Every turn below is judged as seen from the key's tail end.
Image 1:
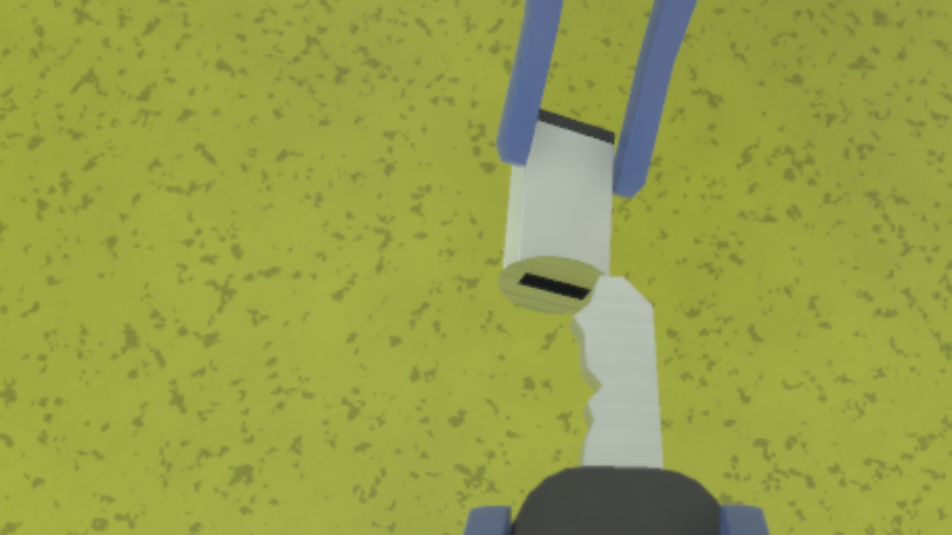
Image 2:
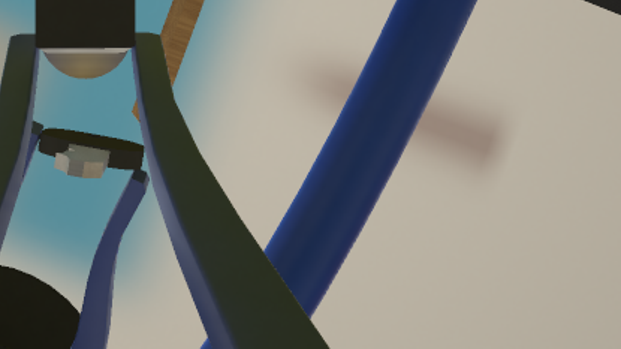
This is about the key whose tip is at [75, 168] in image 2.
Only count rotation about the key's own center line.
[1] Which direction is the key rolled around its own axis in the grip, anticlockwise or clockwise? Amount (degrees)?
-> clockwise, 14.1 degrees
